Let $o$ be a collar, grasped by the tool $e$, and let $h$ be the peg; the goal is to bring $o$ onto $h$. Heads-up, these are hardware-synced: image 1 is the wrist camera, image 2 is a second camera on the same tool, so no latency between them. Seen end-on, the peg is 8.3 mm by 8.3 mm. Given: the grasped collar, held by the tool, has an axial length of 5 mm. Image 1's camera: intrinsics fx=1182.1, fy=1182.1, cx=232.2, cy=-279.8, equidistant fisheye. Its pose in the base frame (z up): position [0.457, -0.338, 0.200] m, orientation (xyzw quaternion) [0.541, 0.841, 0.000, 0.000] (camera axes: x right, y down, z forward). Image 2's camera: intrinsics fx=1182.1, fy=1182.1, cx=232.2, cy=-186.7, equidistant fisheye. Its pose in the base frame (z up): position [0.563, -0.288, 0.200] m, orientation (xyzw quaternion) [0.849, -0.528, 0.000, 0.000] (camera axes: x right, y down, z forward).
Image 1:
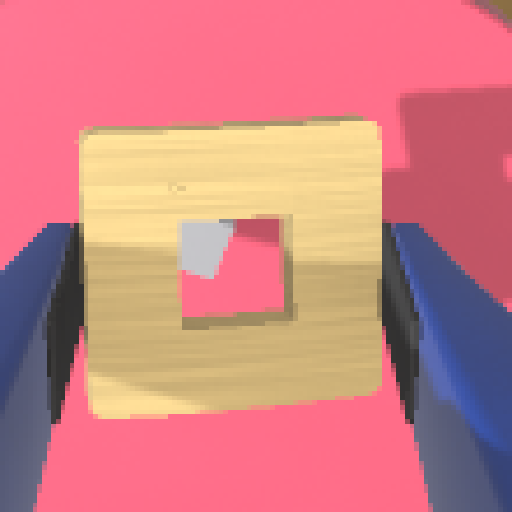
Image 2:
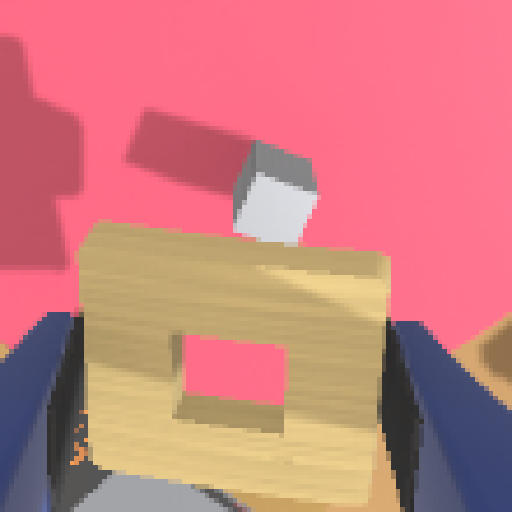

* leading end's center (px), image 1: [227, 261]
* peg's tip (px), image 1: [193, 244]
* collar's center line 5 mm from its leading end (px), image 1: [237, 273]
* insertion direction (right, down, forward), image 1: [0.00, 0.00, 1.00]
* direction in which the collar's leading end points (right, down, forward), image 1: [-0.20, 0.19, 0.96]
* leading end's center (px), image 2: [237, 357]
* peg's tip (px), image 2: [275, 213]
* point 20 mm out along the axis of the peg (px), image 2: [281, 272]
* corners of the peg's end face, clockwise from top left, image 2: [257, 172], [318, 195], [293, 252], [232, 230]
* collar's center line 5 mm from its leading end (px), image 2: [227, 384]
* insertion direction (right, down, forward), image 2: [0.00, 0.00, 1.00]
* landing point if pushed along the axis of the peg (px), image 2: [236, 277]
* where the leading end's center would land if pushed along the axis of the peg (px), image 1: [228, 181]
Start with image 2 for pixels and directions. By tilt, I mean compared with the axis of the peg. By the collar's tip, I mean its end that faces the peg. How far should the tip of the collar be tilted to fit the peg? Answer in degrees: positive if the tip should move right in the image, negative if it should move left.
-13°
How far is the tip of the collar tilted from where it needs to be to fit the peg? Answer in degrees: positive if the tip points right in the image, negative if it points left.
+13°
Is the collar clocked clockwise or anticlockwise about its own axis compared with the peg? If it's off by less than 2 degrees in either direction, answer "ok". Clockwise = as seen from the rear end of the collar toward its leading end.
anticlockwise
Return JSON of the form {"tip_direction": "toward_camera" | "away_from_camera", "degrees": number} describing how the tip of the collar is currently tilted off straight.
{"tip_direction": "toward_camera", "degrees": 10}
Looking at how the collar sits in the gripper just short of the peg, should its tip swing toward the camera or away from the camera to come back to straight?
Its tip should swing 10° away from the camera.
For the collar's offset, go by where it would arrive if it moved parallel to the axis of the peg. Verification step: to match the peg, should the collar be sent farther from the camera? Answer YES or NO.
NO
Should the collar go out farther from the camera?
No
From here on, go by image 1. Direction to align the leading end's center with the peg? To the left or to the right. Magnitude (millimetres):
4.1 mm left
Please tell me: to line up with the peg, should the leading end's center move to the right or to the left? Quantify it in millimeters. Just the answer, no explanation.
4.1 mm left
